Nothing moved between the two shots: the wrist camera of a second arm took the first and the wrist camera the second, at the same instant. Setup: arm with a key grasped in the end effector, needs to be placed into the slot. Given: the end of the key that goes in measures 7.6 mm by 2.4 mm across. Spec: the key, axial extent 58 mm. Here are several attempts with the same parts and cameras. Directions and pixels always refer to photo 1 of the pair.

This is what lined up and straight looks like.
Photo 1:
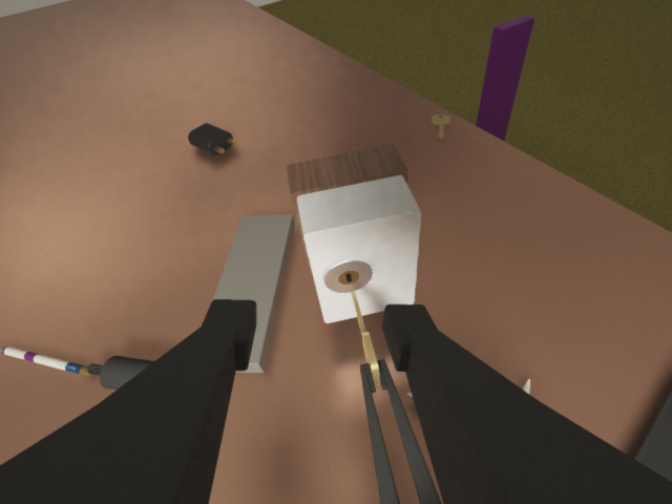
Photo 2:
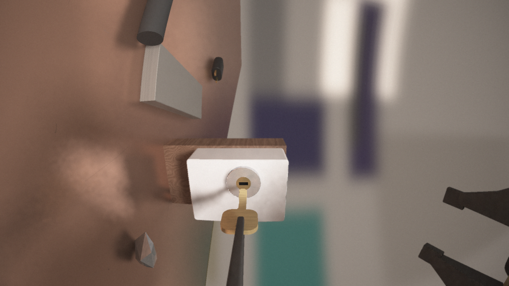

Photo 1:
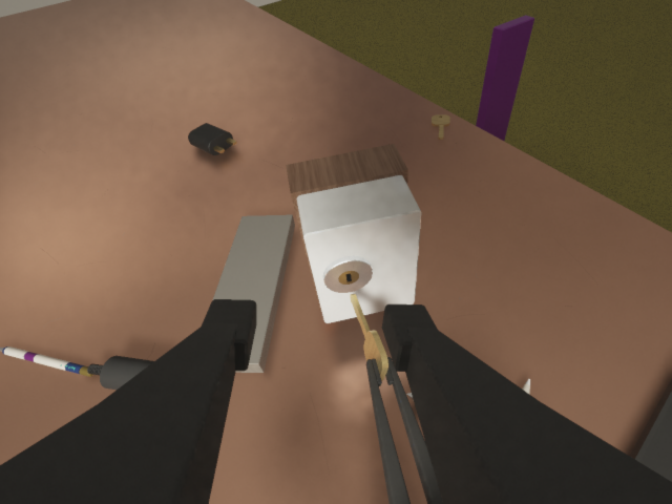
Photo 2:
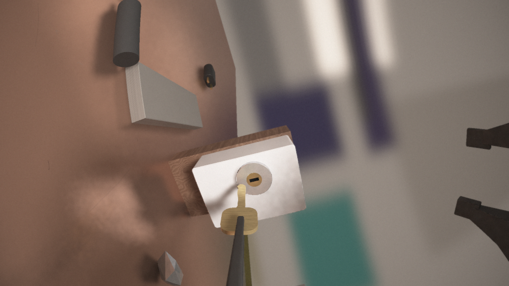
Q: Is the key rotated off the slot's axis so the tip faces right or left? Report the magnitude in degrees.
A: 5.1° left
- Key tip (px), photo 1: (351, 295)
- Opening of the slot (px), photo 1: (348, 277)
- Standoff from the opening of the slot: 5.4 mm
